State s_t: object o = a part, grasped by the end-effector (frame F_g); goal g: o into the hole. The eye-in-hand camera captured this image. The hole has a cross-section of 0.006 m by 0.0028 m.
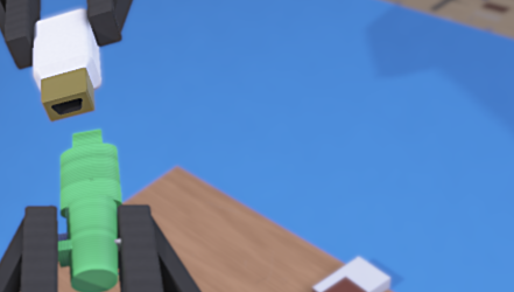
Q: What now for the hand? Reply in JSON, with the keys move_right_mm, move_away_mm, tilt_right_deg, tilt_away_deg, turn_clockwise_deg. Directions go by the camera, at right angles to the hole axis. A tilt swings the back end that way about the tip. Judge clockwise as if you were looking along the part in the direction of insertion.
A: {"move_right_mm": -3.4, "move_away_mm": -0.9, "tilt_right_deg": 0, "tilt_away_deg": 9, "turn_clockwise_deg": -7}
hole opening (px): (68, 107)
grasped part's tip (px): (87, 135)
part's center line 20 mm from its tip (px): (90, 207)
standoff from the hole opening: 7 mm
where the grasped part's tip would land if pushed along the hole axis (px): (86, 109)
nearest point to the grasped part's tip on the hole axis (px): (68, 132)
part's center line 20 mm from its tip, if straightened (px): (92, 221)
